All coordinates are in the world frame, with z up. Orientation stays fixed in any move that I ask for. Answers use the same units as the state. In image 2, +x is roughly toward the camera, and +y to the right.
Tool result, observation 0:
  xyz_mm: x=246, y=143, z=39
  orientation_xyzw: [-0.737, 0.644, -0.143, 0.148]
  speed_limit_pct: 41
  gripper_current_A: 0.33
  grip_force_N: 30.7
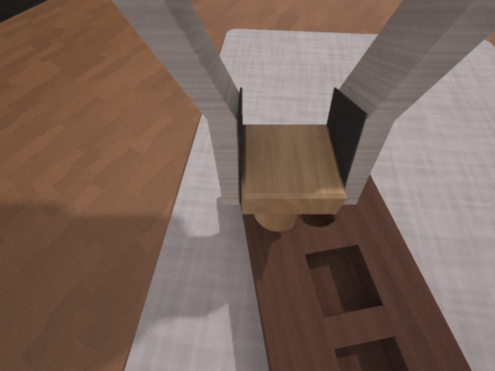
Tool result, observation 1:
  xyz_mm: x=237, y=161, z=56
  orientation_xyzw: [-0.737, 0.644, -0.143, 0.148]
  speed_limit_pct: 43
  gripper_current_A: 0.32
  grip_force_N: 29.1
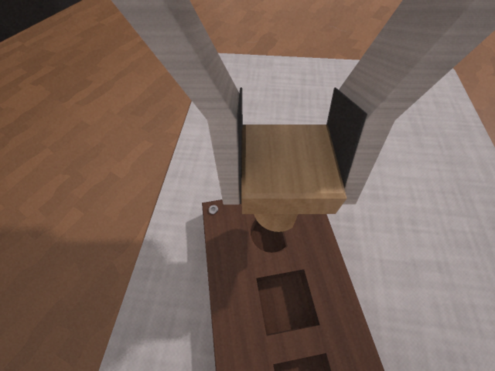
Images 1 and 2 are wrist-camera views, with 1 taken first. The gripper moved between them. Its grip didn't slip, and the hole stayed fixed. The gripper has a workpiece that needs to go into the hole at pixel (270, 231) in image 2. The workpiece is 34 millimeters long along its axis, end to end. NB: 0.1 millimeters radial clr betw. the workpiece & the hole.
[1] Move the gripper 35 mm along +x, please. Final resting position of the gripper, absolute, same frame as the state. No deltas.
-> x=272, y=161, z=56
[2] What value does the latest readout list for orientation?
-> [-0.737, 0.644, -0.143, 0.148]
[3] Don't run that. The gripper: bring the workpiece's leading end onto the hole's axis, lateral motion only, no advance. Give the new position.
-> x=239, y=160, z=56
